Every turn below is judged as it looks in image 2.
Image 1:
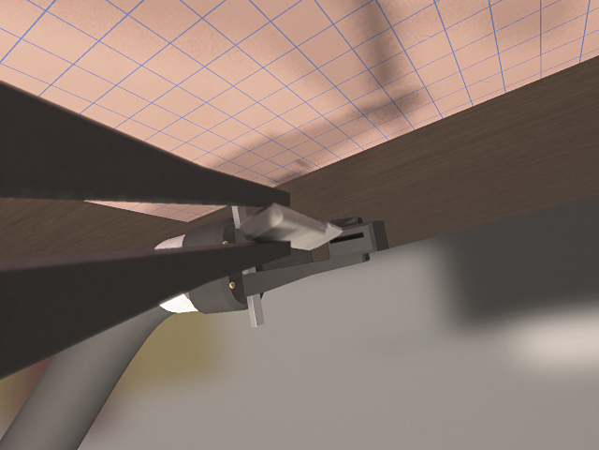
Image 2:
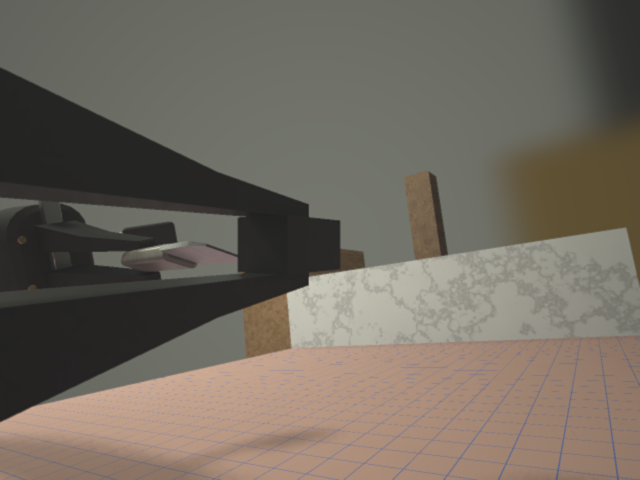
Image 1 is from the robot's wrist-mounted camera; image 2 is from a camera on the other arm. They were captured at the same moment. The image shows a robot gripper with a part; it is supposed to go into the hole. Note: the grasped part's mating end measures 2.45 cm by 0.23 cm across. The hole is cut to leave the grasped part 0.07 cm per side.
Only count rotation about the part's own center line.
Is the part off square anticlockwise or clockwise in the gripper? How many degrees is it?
clockwise, 29°
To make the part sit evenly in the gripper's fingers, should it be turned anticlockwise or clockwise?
anticlockwise
